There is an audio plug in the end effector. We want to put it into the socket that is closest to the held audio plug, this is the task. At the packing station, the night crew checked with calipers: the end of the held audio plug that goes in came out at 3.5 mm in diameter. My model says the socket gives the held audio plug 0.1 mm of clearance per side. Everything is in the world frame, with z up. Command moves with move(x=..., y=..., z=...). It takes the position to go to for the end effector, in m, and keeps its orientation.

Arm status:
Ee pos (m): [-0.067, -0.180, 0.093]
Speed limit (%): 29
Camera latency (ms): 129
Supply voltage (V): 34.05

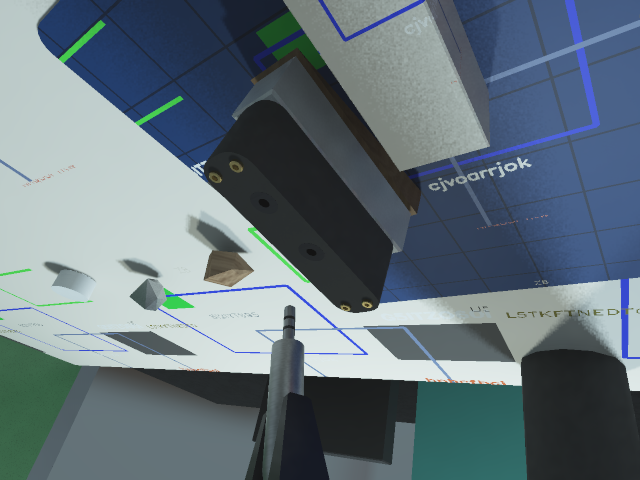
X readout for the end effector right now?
-0.067
